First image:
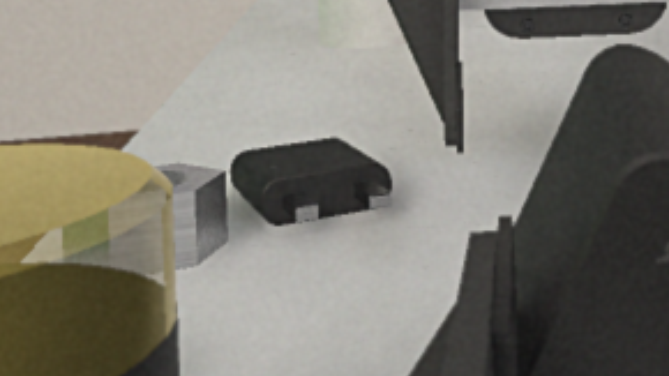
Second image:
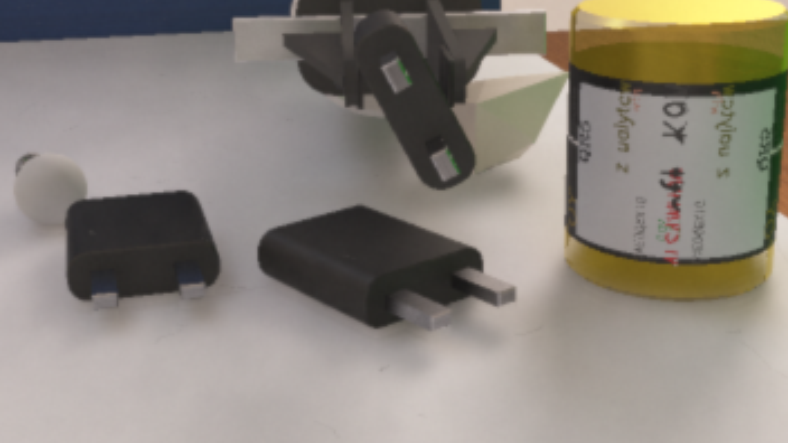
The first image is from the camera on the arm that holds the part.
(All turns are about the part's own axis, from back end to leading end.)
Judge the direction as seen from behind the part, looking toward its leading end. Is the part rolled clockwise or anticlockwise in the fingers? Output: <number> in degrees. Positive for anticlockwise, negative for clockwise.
-27

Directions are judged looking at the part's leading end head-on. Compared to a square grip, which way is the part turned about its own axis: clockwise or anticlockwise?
Anticlockwise

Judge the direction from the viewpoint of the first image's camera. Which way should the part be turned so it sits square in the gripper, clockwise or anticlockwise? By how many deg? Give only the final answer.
27° anticlockwise

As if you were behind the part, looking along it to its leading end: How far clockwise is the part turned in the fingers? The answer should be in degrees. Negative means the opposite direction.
+27
